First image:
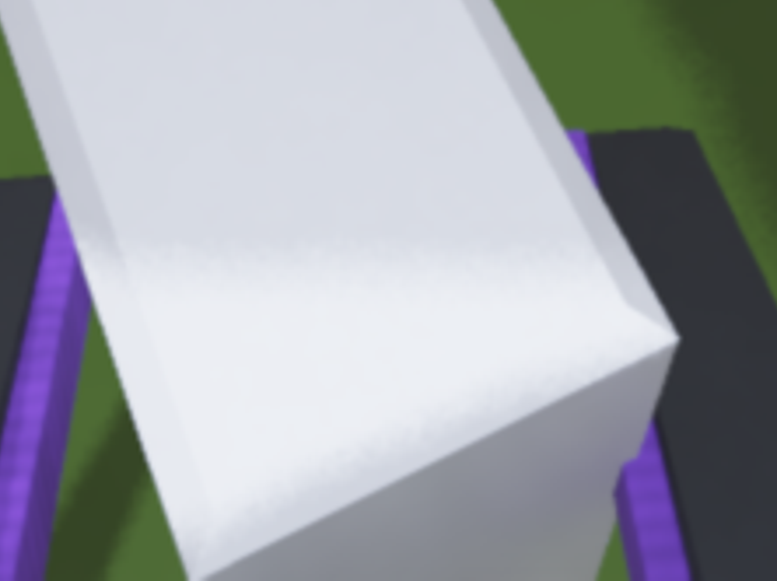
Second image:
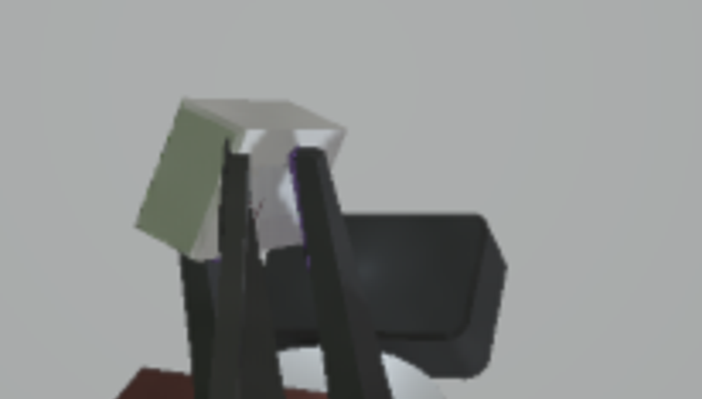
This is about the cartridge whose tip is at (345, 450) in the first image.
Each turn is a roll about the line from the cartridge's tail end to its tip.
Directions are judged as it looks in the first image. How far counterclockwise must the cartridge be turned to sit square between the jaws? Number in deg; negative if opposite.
-21

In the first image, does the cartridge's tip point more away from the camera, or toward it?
away

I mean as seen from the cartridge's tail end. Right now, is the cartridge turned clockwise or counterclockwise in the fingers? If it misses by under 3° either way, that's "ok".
counterclockwise
